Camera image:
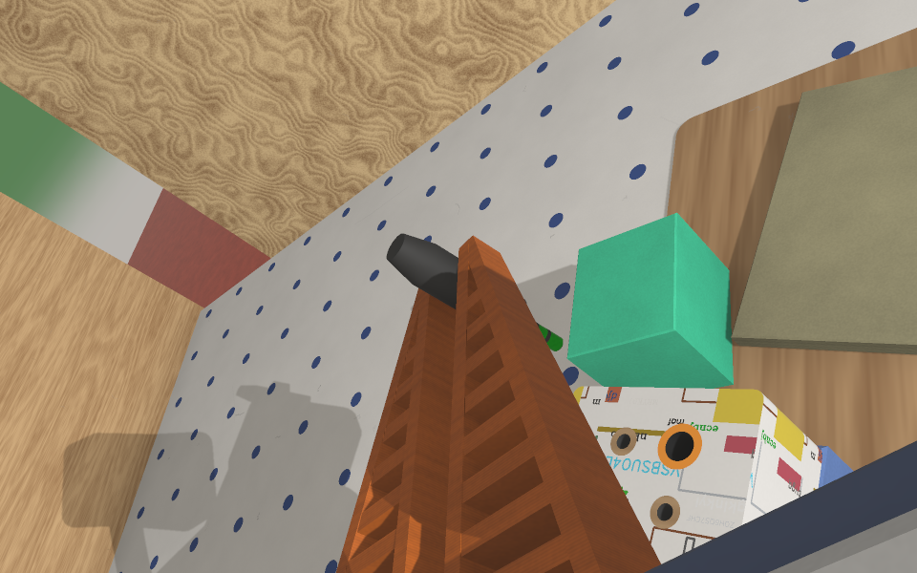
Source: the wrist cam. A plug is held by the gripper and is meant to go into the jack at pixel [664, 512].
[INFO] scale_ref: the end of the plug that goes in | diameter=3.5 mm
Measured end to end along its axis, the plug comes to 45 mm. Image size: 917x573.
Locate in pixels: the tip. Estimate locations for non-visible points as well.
(559, 345)
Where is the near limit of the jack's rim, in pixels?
(671, 517)
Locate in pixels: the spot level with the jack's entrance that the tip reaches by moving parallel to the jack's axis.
(635, 404)
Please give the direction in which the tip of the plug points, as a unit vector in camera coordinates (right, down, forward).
[0.78, 0.47, 0.42]
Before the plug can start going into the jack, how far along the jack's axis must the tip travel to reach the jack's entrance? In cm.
3.12 cm
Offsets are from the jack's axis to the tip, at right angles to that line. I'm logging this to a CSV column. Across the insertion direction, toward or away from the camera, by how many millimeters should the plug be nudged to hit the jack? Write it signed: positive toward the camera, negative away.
23.7
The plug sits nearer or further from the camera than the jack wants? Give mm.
Further, 23.7 mm.
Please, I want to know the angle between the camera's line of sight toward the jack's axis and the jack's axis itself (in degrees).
35°
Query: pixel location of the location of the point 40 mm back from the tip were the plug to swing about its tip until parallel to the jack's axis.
(434, 248)
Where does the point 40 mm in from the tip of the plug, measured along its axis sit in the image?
(414, 258)
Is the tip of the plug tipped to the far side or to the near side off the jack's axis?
near side
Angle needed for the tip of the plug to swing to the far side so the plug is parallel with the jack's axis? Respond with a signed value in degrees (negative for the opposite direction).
+8
